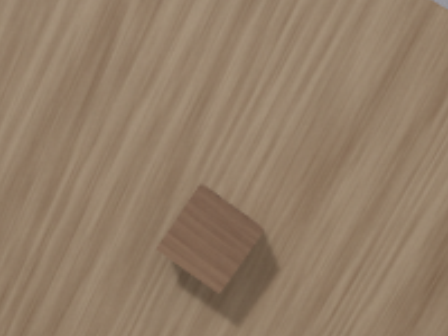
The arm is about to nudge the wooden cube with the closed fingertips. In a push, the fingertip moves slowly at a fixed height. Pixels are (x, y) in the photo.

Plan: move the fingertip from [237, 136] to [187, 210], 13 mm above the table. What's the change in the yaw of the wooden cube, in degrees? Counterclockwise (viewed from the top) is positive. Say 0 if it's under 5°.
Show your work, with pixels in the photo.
In the photo, it goes mostly down.
The center of mass is at [212, 237].
The push's line passes left of the center of mass.
Pushing down, left of the center of mass, turns it counterclockwise.
Answer: 30
